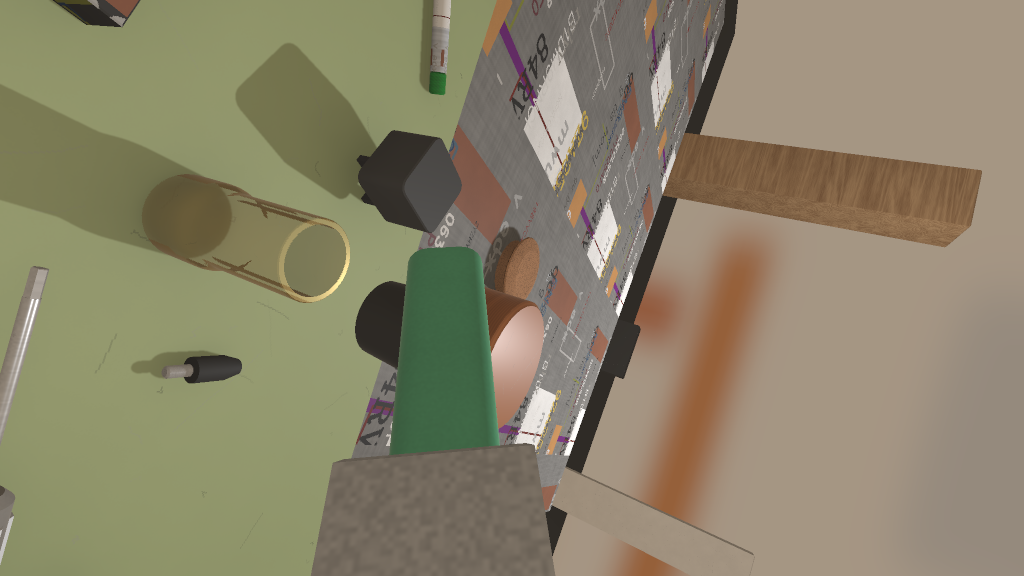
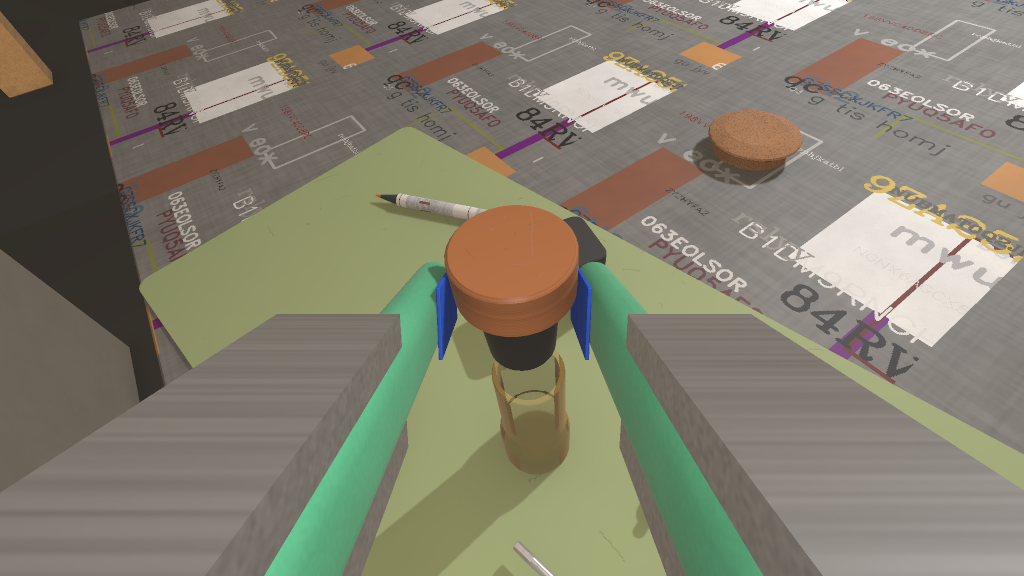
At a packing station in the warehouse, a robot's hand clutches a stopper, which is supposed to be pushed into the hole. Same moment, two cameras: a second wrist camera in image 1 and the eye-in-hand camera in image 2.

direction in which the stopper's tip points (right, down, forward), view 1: [-0.87, -0.26, 0.42]
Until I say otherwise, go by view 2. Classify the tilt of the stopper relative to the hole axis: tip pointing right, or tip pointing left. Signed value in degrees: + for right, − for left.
0
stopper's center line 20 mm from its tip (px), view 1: (437,338)
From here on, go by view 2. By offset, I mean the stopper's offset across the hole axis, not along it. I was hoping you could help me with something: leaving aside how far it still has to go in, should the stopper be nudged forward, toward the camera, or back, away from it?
back
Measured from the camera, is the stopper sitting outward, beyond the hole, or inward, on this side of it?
Inward
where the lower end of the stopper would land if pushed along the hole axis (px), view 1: (289,281)
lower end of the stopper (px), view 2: (522,341)
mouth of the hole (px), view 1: (317,261)
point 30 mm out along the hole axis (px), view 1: (381,283)
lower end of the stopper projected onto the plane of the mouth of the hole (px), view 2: (529,398)
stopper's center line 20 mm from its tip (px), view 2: (517,305)
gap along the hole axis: 42 mm
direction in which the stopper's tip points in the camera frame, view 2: [0.08, 0.63, 0.77]
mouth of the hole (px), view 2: (528,371)
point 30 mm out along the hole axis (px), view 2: (523,330)
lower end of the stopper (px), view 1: (383,317)
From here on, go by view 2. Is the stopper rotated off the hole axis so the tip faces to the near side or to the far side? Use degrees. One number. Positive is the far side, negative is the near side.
0
